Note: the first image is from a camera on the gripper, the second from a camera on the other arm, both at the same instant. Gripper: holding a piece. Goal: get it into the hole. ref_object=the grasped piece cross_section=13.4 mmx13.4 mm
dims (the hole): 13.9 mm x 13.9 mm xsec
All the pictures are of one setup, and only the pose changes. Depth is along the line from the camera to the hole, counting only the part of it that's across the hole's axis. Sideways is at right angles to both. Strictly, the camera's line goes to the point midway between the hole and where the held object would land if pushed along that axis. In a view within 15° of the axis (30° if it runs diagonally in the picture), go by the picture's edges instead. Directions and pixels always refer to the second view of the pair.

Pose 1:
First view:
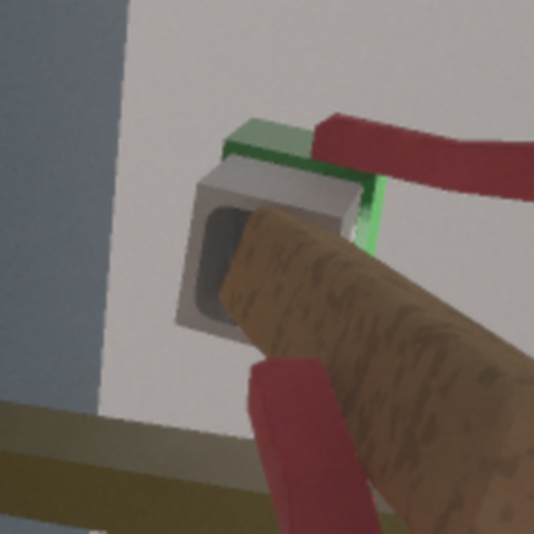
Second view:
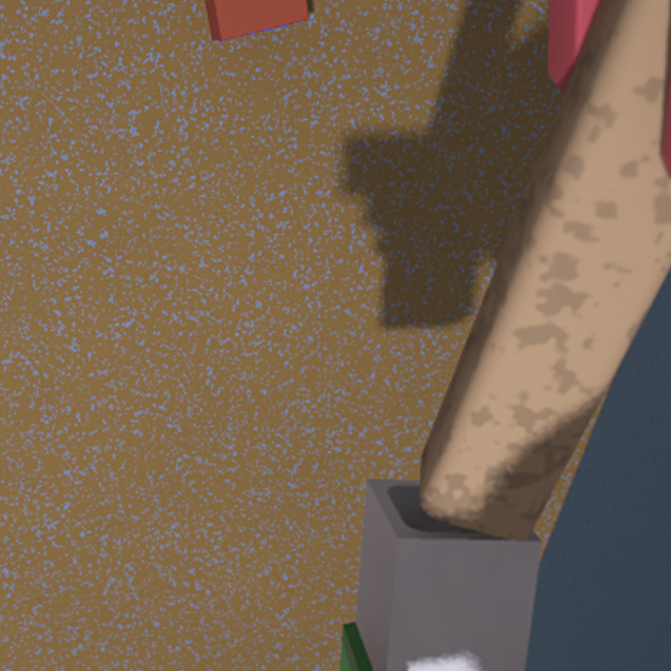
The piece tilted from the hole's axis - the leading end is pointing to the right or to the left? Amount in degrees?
Left, 13°
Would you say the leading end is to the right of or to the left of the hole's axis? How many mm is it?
Right, 3 mm
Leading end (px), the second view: [471, 496]
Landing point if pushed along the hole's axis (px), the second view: [468, 521]
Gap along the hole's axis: 4 mm

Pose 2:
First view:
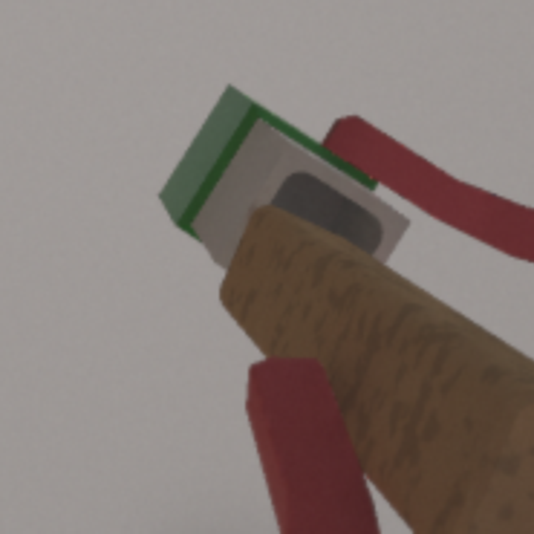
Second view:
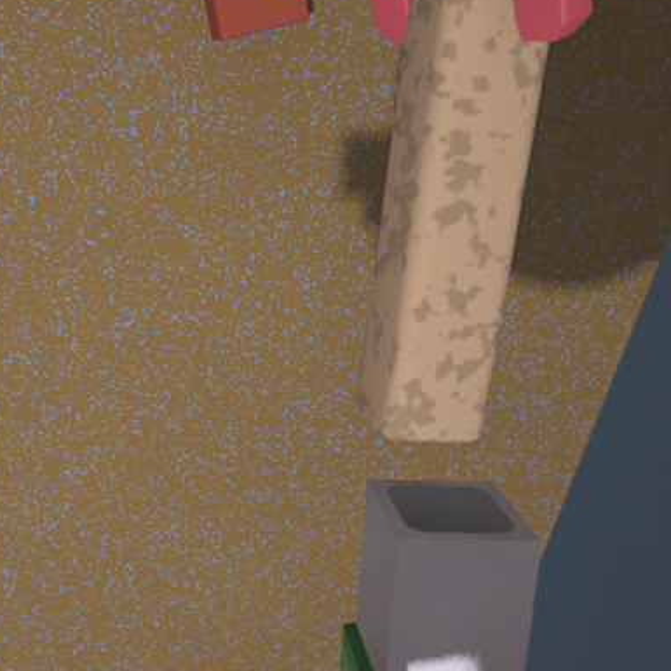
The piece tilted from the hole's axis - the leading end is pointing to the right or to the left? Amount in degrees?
Left, 3°
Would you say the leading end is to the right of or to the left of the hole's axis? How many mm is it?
Left, 5 mm
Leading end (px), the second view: [415, 424]
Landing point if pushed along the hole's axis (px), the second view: [409, 496]
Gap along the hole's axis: 10 mm

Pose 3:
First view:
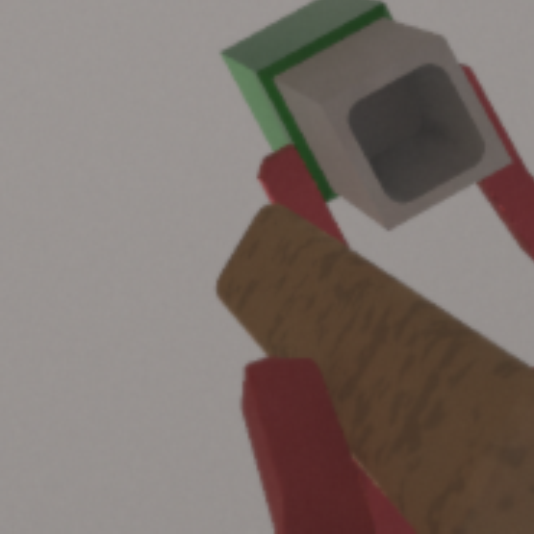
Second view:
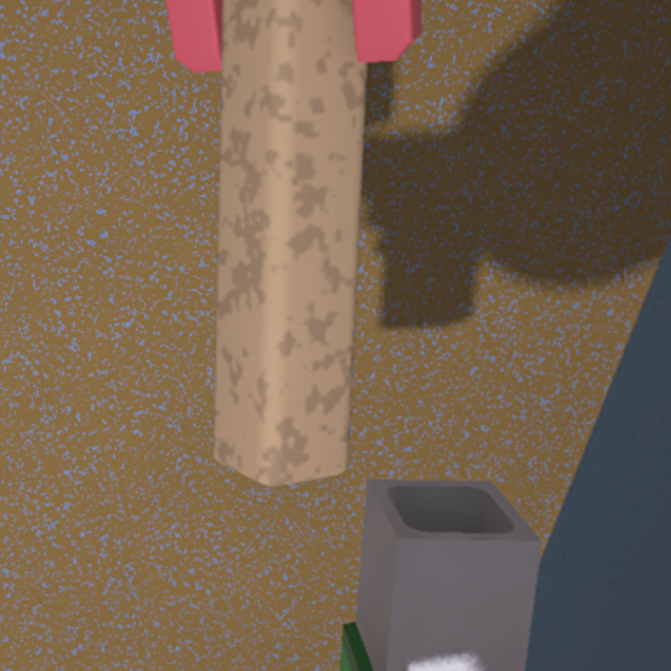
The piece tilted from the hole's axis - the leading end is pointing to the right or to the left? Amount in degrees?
Right, 1°
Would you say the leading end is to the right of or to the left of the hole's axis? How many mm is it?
Left, 21 mm
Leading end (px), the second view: [279, 465]
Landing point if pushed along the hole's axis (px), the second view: [276, 520]
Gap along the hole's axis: 8 mm

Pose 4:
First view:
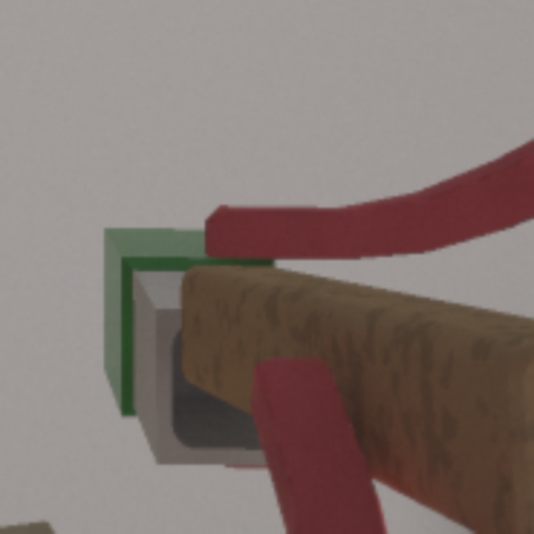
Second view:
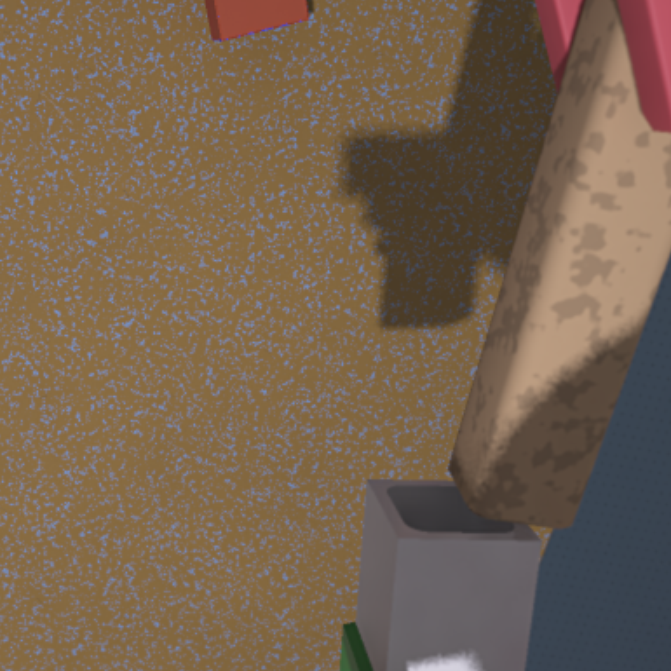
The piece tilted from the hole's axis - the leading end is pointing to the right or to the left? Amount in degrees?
Left, 9°
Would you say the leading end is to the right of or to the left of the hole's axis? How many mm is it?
Right, 7 mm
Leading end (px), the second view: [506, 498]
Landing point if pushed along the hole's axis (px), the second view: [505, 510]
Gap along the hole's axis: 2 mm
